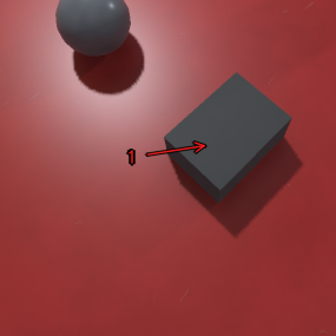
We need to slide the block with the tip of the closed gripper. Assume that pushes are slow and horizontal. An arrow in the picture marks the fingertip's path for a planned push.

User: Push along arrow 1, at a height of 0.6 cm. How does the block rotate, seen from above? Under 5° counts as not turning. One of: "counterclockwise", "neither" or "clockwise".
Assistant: neither
